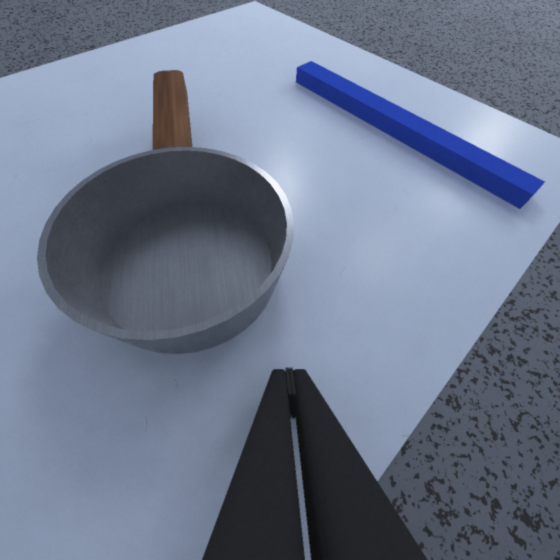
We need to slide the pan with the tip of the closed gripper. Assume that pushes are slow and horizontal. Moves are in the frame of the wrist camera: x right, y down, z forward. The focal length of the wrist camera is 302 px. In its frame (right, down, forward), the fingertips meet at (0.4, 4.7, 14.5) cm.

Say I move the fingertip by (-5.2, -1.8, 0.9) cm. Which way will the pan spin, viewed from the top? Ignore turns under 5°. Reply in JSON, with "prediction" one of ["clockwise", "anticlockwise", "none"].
{"prediction": "clockwise"}

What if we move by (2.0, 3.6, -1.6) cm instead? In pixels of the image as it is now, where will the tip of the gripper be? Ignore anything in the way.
(336, 473)

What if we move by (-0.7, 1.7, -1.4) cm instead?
(272, 428)

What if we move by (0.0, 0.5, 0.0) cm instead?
(288, 388)
